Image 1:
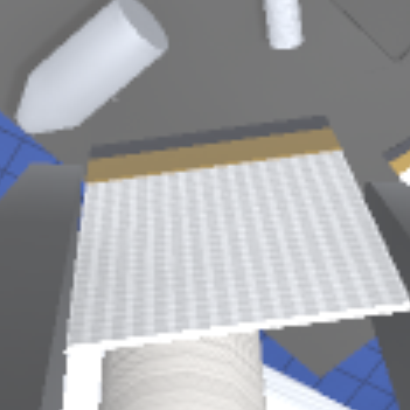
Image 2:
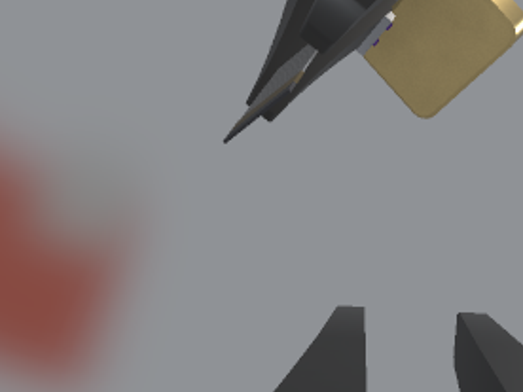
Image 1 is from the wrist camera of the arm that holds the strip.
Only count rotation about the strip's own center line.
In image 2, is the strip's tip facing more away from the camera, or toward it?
Toward
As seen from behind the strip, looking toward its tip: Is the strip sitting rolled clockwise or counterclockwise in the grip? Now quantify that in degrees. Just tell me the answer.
11° counterclockwise
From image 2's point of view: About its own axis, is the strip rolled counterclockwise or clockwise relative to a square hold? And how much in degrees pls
11° clockwise
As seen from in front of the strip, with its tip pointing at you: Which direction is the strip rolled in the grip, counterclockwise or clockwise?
Clockwise
